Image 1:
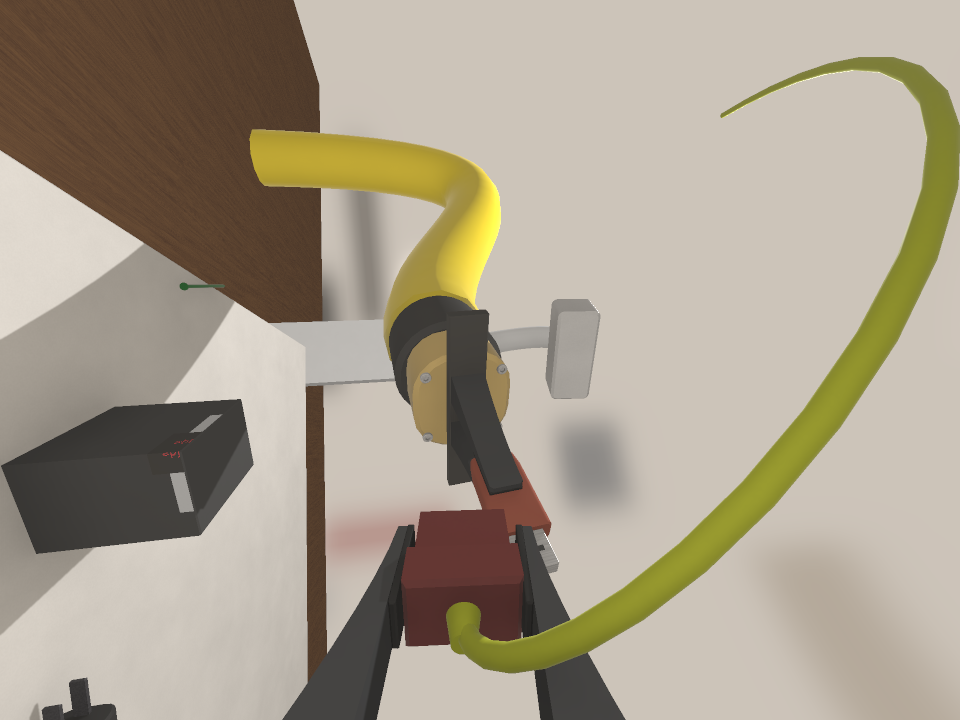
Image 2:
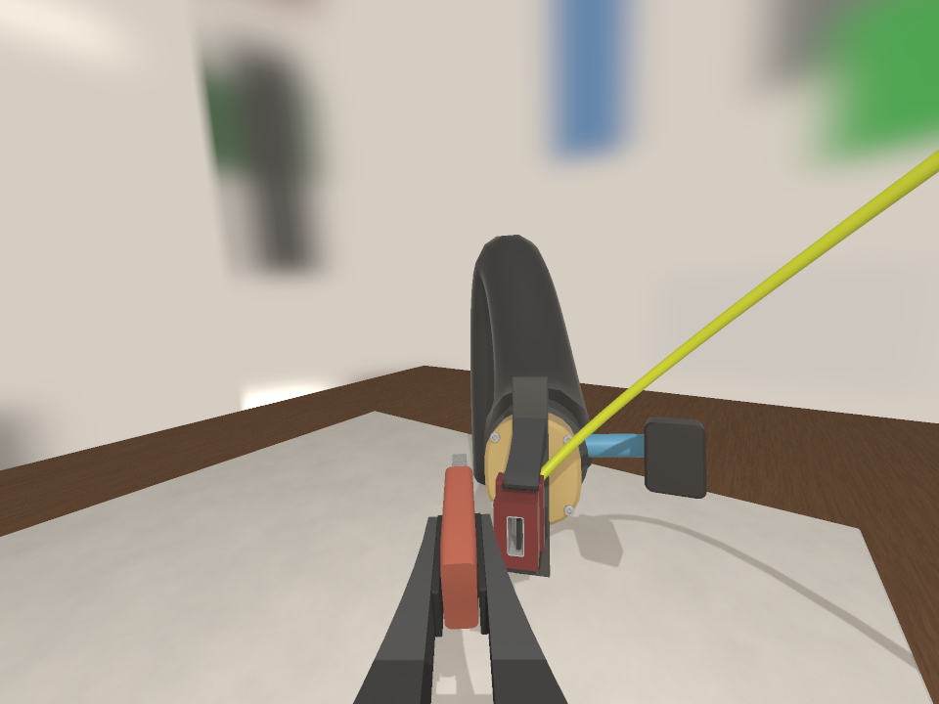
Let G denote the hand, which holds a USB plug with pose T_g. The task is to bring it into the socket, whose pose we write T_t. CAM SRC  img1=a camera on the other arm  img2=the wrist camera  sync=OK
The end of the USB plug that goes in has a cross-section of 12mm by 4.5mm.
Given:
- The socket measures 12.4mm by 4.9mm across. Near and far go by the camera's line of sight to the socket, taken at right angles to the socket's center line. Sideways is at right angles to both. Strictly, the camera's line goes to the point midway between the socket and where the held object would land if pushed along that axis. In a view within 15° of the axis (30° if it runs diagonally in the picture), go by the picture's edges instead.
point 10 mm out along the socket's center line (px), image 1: [462, 508]
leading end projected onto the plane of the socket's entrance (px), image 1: [542, 581]
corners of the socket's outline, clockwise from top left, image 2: [507, 517], [522, 518], [523, 555], [508, 554]
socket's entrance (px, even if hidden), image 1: [462, 533]
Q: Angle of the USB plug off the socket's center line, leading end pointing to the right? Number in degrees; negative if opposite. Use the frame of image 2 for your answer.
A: -18
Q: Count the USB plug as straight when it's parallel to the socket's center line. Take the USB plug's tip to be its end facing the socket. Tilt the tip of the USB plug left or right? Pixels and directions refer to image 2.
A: Right
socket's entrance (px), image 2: [515, 536]
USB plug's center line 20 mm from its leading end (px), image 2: [460, 511]
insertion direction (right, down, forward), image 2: [0.22, -0.04, 0.97]
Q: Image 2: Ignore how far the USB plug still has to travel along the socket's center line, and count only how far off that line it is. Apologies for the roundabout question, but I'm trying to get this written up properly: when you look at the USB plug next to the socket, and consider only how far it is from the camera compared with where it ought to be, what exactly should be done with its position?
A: Move it farther from the camera
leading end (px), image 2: [460, 469]
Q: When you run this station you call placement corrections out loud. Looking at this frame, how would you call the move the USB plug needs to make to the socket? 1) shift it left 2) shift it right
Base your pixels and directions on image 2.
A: 2
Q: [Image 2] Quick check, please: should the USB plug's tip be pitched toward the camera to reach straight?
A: No
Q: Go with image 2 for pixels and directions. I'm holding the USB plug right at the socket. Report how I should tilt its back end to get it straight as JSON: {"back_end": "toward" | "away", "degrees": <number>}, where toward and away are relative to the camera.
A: {"back_end": "toward", "degrees": 8}
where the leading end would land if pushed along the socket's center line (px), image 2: [462, 466]
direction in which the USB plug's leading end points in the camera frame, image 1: [0.28, 0.48, -0.83]
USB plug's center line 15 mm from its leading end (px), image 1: [520, 528]
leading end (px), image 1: [540, 572]
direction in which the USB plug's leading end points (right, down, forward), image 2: [-0.02, -0.27, 0.96]
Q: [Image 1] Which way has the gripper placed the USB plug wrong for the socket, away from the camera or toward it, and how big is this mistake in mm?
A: Away from the camera, 20.1 mm.
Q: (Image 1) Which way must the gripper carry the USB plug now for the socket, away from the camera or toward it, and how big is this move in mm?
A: Toward the camera, 20.1 mm.
